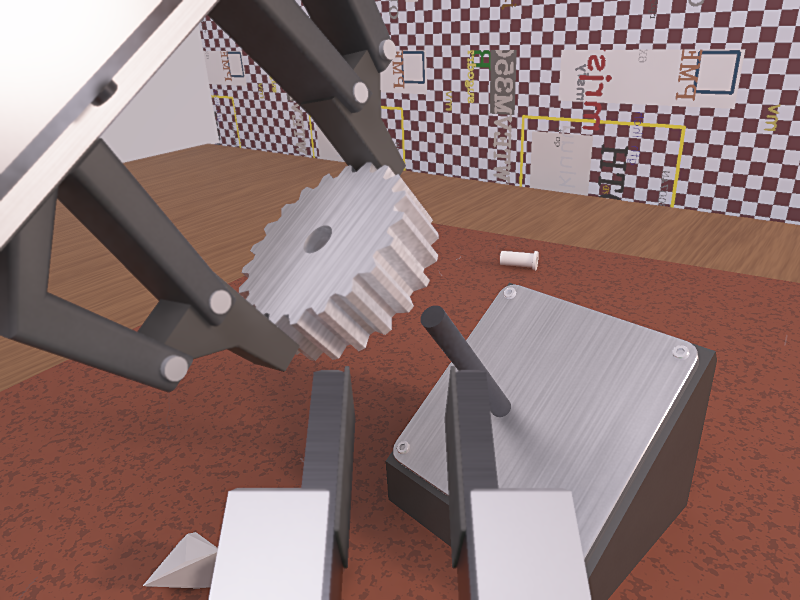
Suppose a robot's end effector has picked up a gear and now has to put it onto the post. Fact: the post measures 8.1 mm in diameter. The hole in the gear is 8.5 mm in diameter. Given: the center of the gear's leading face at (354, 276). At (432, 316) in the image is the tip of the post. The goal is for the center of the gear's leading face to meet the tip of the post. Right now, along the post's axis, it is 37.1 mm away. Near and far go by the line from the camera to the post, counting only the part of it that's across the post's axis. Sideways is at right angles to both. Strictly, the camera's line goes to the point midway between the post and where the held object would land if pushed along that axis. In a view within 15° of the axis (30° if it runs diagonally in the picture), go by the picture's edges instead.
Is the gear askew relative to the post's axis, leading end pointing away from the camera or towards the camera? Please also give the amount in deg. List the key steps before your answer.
If it were straight, the gear would be seen about 50° from end-on
It's seen about 54° from end-on
Its tail end leans 54 - 50 = 4° away from the camera, so its leading end points towards the camera
Final answer: 4 degrees towards
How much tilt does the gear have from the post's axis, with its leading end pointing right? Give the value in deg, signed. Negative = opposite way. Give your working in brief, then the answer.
Leading end at (354, 276)
10 mm back along its center line: (331, 253)
If it were straight, that would be at (334, 252)
The difference has a component of 2.5 px left
At about 4.08 px/mm, that's 2.5 / 4.08 = 0.6 mm
Its tail end leans asin(0.6 / 10) = 3° that way, so its leading end points right
Final answer: 3
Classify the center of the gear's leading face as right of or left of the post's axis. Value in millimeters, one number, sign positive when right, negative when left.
-10.1
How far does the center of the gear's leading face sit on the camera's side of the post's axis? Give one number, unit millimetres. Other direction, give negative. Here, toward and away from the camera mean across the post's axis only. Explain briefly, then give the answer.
Leading end at (354, 276), post at (432, 316)
Gap along the axis ≈ 37.1 mm
Pushed straight on, it lands at (416, 350)
Its miss has a component of 16.6 px towards the camera
Scale that way ≈ 2.46 px/mm
Offset = 16.6 / 2.46 = 6.7 mm
Final answer: 6.7
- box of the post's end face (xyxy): [420, 305, 444, 327]
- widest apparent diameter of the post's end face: 26 px
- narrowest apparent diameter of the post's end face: 19 px
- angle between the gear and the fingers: 2 degrees
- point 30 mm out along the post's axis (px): (387, 256)
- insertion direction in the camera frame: [0.45, 0.56, 0.69]
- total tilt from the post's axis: 5 degrees
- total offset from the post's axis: 12.1 mm
